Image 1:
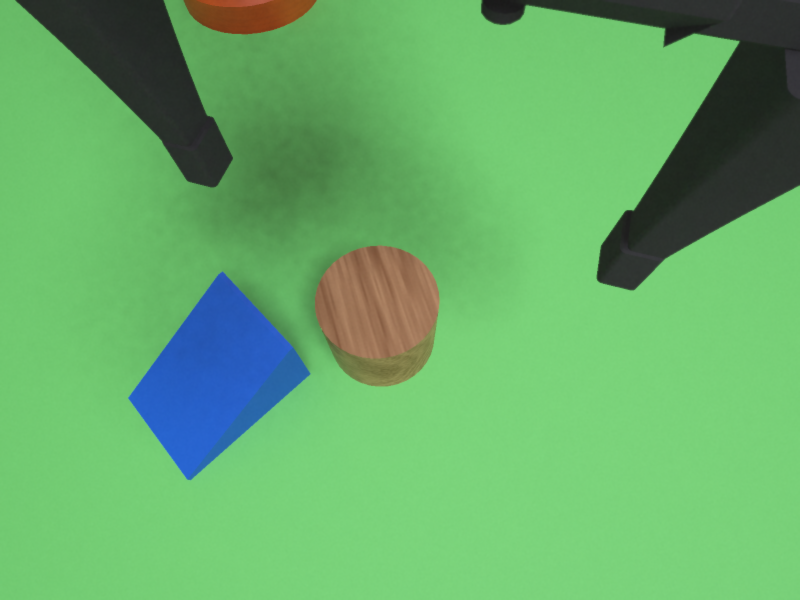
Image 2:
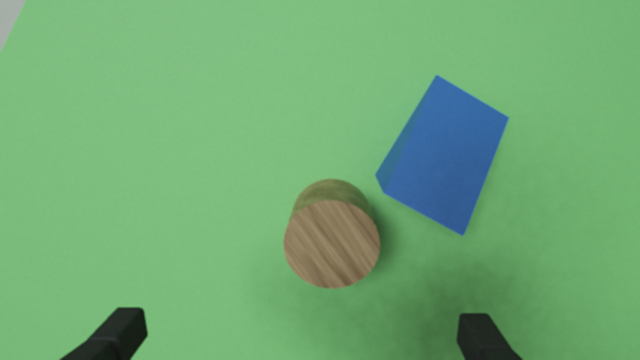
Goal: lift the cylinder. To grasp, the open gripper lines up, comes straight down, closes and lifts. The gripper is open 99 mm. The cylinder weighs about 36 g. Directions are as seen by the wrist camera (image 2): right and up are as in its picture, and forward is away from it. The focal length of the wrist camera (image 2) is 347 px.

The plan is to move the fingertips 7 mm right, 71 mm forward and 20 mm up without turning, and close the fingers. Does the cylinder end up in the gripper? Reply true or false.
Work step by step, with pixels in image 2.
Open fingertips: (227, 228) and (416, 230)
Their height above the table: 18 mm
Way in: clear.
The fingers overlap it by 19 mm from their tips.
Width at the pads: 45 mm
Once gripped, the pads press on it head-on.
Weight: about 36 g
Center of mass: (331, 230), 0 mm horizontally from the middle of where it's gripped
The pads can hold that.
Answer: true

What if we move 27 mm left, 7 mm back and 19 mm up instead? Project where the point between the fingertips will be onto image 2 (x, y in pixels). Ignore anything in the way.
(206, 271)

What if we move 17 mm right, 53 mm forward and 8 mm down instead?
(341, 295)

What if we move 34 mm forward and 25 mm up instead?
(304, 229)

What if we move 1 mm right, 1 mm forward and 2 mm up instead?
(303, 316)

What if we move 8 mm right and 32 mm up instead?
(324, 223)

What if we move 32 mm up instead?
(299, 225)

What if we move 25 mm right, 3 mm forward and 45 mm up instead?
(376, 184)
